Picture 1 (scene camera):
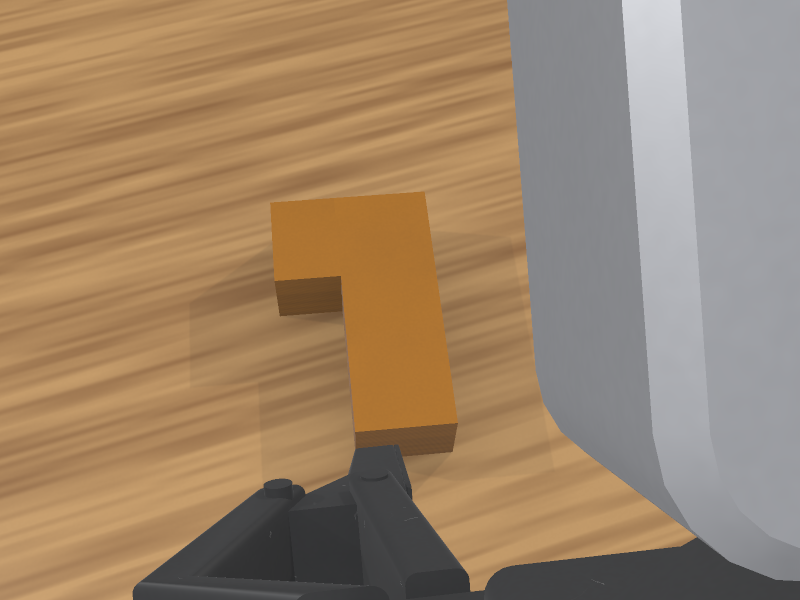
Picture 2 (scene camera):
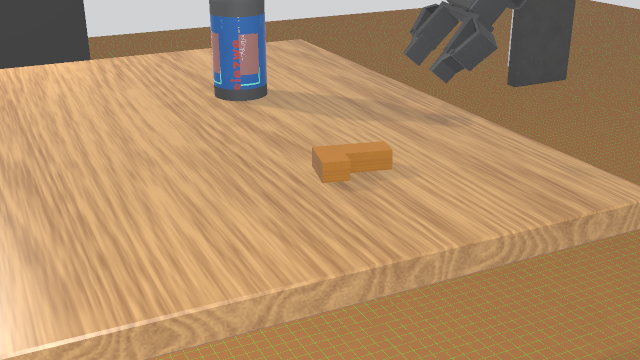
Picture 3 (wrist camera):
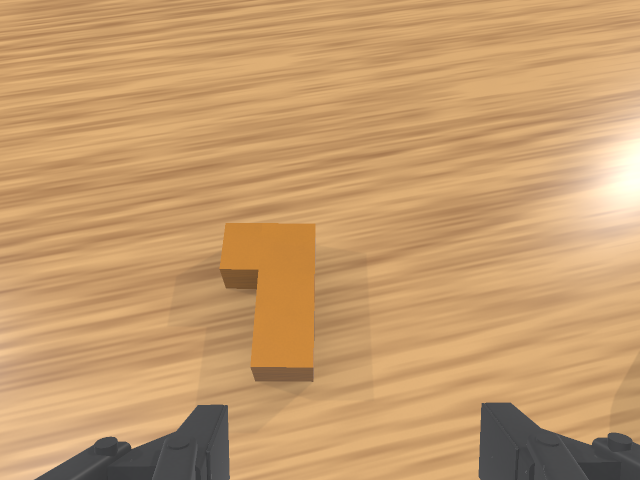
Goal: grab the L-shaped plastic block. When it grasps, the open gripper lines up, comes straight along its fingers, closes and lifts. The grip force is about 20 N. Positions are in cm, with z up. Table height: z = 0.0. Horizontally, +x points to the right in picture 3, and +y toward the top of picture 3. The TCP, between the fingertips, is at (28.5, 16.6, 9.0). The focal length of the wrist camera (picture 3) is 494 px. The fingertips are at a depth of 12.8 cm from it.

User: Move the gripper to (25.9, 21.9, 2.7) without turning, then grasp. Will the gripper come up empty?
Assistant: Yes.

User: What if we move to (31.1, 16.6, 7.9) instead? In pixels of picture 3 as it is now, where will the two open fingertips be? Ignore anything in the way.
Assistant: (327, 449) and (561, 447)

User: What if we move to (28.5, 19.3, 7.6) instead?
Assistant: (243, 357) and (452, 355)

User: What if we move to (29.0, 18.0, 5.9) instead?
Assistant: (262, 413) and (461, 412)

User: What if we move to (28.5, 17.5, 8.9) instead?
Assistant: (232, 406) and (473, 404)

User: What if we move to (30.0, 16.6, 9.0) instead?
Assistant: (284, 442) and (534, 439)

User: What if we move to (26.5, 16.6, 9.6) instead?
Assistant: (140, 436) and (403, 434)

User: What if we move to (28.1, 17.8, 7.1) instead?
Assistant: (226, 409) and (439, 408)
